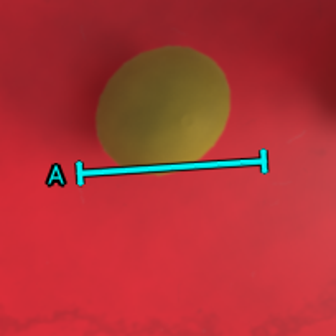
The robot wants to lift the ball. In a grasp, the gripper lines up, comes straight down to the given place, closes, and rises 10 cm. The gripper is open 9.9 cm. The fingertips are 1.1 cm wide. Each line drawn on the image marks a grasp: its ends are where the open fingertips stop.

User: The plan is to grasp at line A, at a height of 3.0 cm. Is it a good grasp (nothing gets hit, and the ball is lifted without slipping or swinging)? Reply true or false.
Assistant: false
